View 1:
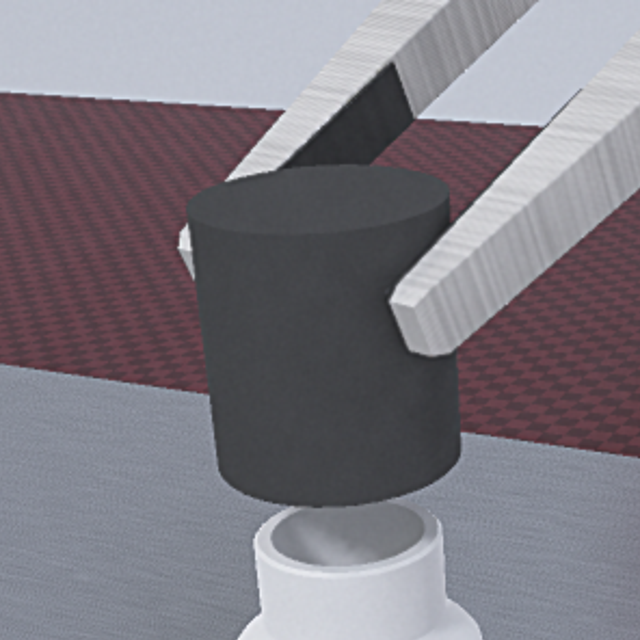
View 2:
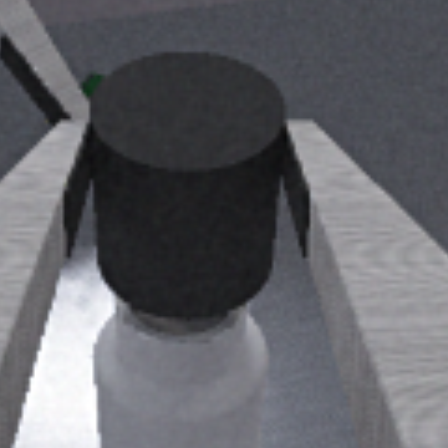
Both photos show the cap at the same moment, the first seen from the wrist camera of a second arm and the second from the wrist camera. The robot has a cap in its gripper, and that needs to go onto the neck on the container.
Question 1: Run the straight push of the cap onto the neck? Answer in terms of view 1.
Yes. It's lined up and straight, so guide it straight on.
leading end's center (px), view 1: (340, 457)
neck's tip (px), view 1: (347, 531)
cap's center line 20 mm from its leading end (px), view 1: (326, 295)
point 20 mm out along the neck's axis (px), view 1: (334, 377)
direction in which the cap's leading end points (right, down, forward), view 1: [0.04, 0.87, 0.49]
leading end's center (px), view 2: (185, 256)
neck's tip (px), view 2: (181, 294)
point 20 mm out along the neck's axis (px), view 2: (182, 209)
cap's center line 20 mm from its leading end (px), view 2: (186, 164)
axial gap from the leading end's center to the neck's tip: 10 mm
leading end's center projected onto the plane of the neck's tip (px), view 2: (184, 295)
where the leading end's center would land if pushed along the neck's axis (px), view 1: (346, 529)
